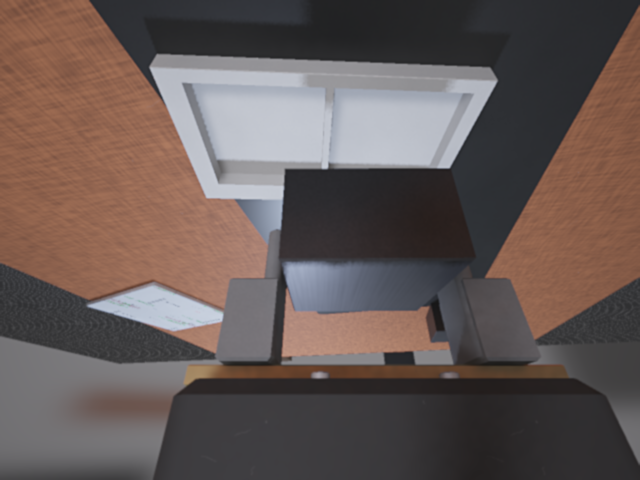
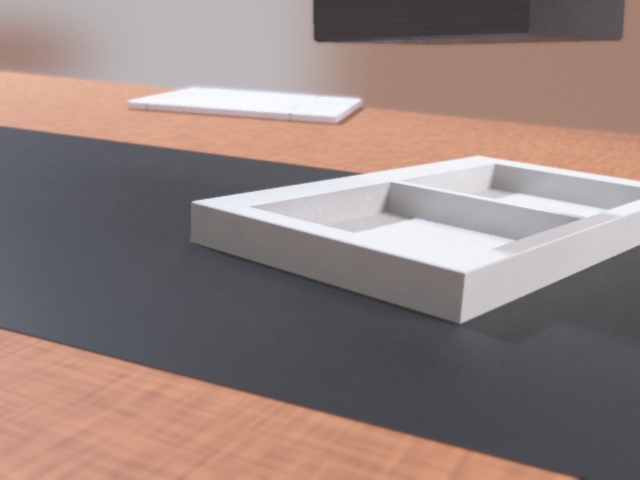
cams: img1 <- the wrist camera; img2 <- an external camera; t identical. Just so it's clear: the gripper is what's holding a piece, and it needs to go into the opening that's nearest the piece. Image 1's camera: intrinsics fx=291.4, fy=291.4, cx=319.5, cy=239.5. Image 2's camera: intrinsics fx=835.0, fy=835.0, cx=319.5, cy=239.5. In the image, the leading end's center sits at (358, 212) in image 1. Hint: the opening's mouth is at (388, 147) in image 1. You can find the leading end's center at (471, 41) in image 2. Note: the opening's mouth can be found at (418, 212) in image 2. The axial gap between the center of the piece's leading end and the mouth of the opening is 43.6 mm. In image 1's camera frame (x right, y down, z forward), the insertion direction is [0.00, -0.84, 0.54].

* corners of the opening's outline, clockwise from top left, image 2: (247, 206), (390, 181), (582, 218), (459, 259)
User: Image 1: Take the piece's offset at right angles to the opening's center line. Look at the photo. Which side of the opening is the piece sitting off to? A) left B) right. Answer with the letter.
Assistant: A
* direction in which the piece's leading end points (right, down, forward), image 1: [-0.01, -0.88, 0.47]
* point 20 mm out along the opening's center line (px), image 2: (424, 135)
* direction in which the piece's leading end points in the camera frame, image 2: [0.01, 0.98, 0.21]
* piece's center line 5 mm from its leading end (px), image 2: (471, 22)
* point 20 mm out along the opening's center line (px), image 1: (393, 175)
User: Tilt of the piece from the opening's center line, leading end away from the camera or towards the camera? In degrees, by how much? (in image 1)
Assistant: 4 degrees towards
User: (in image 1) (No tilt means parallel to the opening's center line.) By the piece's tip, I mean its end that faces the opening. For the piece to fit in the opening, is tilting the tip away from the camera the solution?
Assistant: Yes
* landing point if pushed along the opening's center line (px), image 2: (455, 203)
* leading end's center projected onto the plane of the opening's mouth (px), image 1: (352, 147)
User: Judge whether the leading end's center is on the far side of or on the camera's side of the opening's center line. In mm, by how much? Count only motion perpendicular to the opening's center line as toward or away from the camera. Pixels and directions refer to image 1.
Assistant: 5.1 mm to the camera's side
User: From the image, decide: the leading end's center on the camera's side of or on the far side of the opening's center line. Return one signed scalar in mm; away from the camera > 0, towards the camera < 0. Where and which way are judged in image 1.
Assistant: -5.1
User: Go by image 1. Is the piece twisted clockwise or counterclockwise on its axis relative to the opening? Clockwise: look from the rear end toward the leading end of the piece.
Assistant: counterclockwise
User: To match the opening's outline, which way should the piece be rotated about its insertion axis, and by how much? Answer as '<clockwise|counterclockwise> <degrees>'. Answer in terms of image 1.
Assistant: clockwise 2
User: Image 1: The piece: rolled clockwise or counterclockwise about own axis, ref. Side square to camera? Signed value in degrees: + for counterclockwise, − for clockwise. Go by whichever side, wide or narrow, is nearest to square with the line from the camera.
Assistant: -9
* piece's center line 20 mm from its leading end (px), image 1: (361, 253)
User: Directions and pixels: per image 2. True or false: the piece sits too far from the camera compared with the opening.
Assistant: True
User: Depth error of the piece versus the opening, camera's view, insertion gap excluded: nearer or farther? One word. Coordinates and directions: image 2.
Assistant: farther
